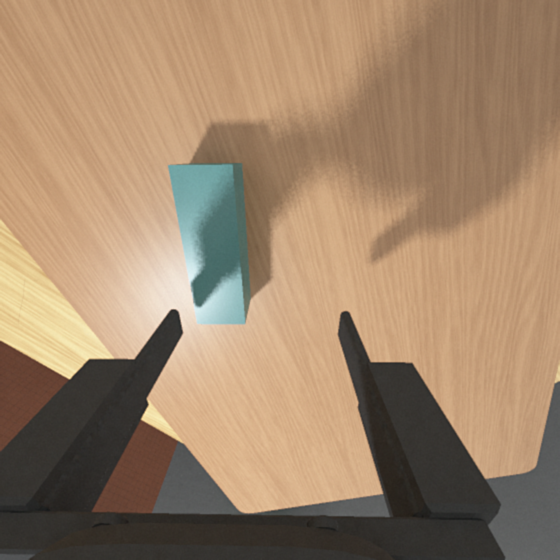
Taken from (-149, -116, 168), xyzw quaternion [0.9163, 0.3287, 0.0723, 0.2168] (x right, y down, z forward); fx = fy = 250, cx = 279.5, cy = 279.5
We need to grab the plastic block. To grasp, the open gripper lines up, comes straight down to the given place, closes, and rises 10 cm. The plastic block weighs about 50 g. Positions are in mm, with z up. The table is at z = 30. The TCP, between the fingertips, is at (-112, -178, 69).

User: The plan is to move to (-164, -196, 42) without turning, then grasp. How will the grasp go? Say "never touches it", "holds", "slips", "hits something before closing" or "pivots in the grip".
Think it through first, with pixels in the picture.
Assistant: Open fingertips: (98, 262) and (235, 263)
Their height above the table: 12 mm
Way in: a finger hits the plastic block at (235, 286).
Answer: hits something before closing

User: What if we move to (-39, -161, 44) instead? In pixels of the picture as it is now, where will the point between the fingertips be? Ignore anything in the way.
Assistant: (371, 341)
